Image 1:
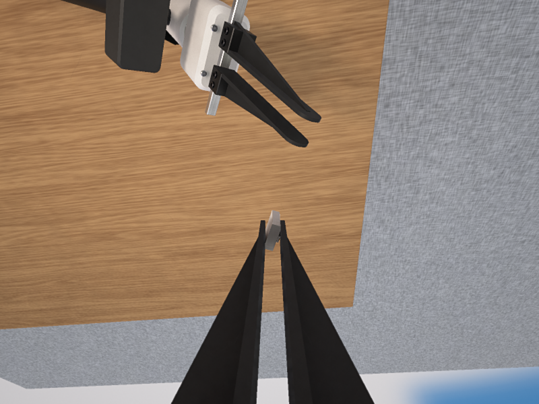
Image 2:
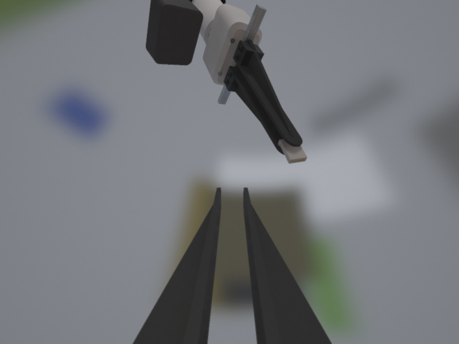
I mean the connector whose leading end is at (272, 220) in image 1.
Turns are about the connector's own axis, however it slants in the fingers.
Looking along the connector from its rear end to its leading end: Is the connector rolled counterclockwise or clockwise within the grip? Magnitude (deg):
clockwise, 18°

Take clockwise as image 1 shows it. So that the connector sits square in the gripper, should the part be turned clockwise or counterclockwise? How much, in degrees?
counterclockwise, 18°
